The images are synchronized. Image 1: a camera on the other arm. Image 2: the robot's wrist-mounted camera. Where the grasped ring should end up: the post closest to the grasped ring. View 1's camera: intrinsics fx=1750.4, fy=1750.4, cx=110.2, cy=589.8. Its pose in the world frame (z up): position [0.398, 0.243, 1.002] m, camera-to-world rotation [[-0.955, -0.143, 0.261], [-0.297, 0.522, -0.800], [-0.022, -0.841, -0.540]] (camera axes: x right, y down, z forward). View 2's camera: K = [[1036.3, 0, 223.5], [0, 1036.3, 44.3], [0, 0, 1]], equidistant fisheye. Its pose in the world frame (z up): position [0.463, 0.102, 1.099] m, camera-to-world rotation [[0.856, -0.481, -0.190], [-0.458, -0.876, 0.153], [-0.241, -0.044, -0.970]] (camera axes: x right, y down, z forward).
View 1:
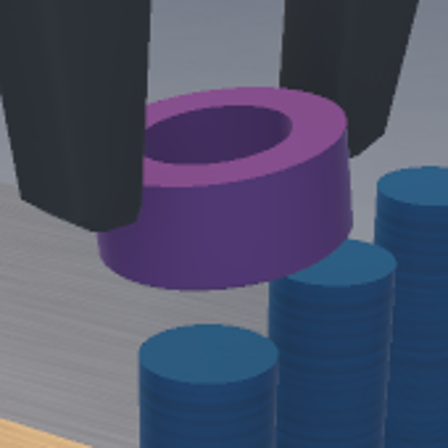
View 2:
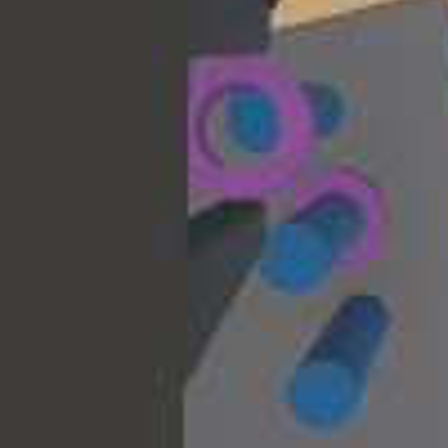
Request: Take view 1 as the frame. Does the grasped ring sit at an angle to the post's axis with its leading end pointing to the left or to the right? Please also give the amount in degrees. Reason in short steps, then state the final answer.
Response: Leading end at (225, 236)
10 mm back along its center line: (211, 115)
If it were straight, that would be at (226, 112)
The difference has a component of 14.9 px to the left
At about 12.98 px/mm, that's 14.9 / 12.98 = 1.1 mm
Its rear end leans asin(1.1 / 10) = 6° that way, so its leading end points to the right
Answer: 6° right
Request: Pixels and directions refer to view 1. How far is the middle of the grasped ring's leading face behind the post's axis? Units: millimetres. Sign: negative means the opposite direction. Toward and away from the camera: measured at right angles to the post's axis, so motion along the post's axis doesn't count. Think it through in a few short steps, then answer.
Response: Leading end at (225, 236), post at (208, 353)
Gap along the axis ≈ 9.7 mm
Pushed straight on, it lands at (223, 347)
Its miss has a component of 6.0 px away from the viewer
Scale that way ≈ 5.12 px/mm
Offset = 6.0 / 5.12 = 1.2 mm
Answer: 1.2
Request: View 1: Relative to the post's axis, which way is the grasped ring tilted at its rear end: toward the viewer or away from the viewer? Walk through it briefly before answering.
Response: Leading end at (225, 236)
10 mm back along its center line: (211, 115)
If it were straight, that would be at (226, 112)
The difference has a component of 1.6 px toward the viewer
At about 4.05 px/mm, that's 1.6 / 4.05 = 0.4 mm
Its rear end leans asin(0.4 / 10) = 2° that way, so its leading end points away from the viewer
Answer: Toward
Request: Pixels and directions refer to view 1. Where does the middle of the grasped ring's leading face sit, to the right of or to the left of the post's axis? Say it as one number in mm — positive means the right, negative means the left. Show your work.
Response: Leading end at (225, 236), post at (208, 353)
Gap along the axis ≈ 9.7 mm
Pushed straight on, it lands at (223, 347)
Its miss has a component of 15.3 px to the right
Scale that way ≈ 12.06 px/mm
Offset = 15.3 / 12.06 = 1.3 mm
Answer: 1.3
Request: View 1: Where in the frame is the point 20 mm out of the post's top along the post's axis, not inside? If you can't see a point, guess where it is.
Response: (210, 114)
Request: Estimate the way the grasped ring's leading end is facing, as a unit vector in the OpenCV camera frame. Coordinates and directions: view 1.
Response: [0.14, 0.82, 0.56]
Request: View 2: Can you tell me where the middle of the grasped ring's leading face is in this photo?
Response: (246, 129)
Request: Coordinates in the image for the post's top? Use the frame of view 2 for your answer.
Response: (261, 116)
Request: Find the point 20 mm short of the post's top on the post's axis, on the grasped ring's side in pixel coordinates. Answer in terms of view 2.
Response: (231, 120)
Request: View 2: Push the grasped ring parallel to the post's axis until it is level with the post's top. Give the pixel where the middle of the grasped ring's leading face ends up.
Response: (260, 127)
